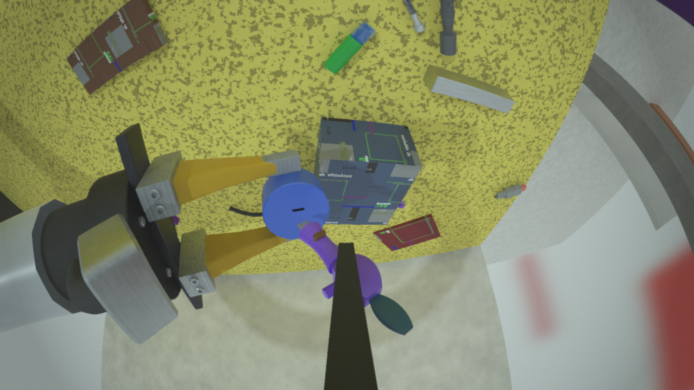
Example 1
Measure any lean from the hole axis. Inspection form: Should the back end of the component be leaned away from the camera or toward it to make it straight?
The back end should be leaned 8° toward the camera.
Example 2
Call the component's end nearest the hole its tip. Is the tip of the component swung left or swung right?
It's swung left.
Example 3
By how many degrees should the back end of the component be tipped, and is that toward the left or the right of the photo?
20°, toward the left.
